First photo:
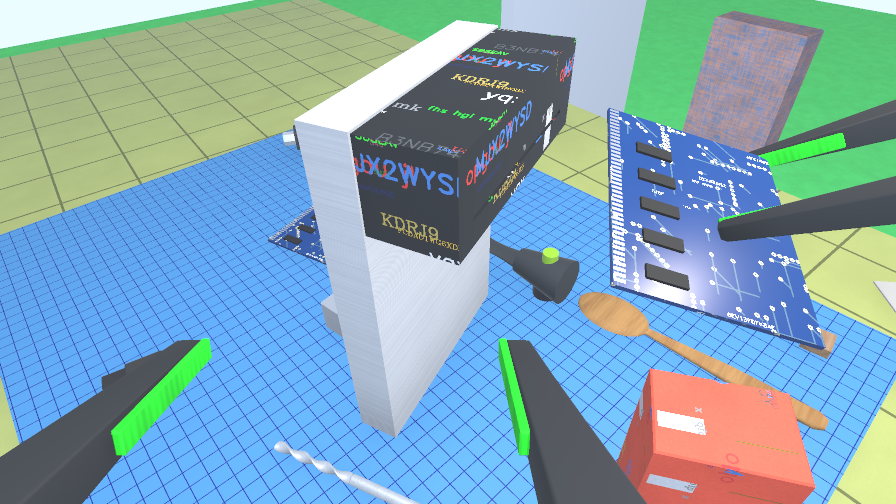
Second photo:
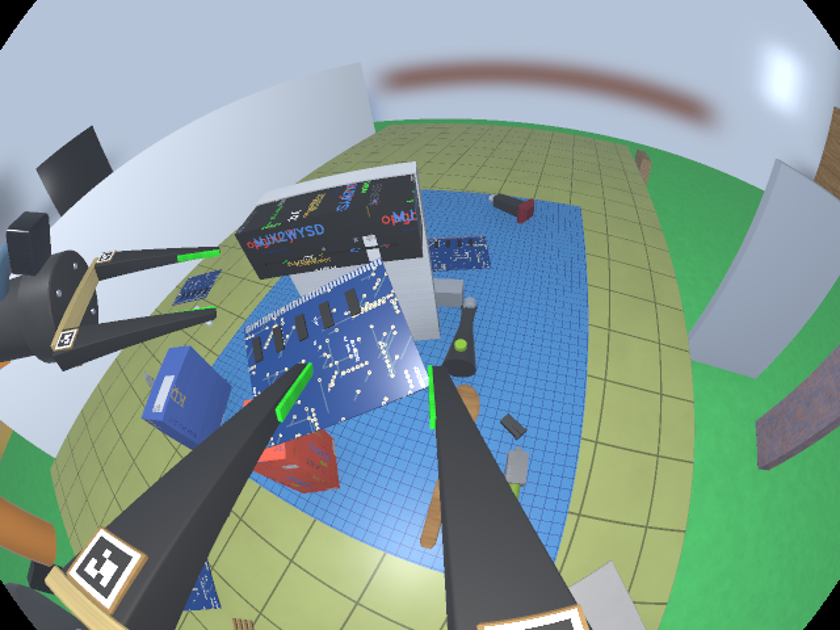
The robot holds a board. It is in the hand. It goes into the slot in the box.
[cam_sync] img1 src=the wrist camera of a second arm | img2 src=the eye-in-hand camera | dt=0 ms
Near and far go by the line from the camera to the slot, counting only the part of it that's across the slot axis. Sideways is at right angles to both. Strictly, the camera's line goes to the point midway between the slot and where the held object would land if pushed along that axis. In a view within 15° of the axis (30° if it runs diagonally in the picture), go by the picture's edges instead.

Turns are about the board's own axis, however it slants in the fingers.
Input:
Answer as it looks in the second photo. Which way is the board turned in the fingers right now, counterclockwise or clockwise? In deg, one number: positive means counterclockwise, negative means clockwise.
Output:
13
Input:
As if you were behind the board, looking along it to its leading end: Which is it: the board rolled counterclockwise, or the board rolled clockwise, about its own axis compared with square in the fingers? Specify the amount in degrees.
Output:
13° counterclockwise
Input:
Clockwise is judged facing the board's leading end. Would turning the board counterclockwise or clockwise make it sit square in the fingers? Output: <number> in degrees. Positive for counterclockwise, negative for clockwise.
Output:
13
